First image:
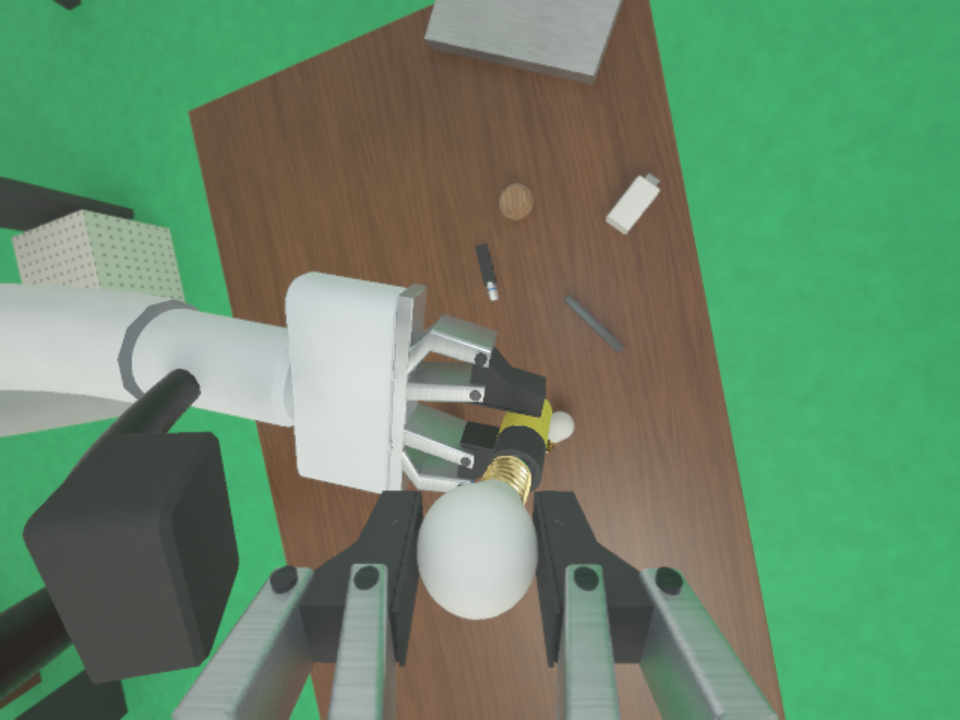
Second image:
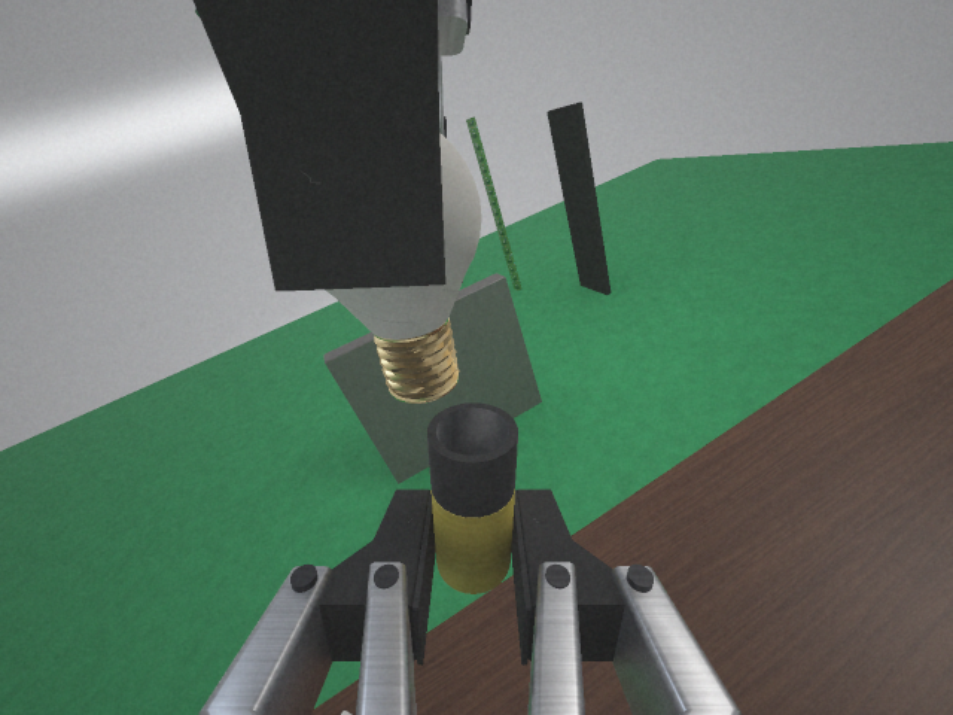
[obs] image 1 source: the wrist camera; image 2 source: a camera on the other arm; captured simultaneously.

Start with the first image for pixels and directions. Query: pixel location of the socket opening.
(514, 472)
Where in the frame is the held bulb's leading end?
(510, 474)
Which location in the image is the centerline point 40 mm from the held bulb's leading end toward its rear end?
(463, 576)
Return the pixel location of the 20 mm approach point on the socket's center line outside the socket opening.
(502, 516)
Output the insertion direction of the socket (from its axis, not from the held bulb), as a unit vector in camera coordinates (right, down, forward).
[0.24, -0.37, 0.90]
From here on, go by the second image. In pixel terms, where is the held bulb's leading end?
(424, 381)
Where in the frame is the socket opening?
(472, 429)
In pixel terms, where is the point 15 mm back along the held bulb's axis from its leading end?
(408, 312)
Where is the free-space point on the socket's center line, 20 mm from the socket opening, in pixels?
(472, 343)
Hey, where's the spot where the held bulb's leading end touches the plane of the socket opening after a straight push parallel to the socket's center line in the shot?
(427, 431)
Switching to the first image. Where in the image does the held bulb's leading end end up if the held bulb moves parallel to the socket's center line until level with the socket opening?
(516, 450)
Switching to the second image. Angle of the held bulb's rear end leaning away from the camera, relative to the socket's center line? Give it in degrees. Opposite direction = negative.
-5
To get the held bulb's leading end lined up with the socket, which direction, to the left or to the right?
right
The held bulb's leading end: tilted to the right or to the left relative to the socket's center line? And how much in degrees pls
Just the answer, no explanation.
right, 6 deg
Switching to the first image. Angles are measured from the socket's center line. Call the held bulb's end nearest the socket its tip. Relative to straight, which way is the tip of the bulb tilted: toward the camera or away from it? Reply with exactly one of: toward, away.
away
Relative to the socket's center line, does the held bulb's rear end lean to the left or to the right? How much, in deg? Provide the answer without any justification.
left, 5 deg
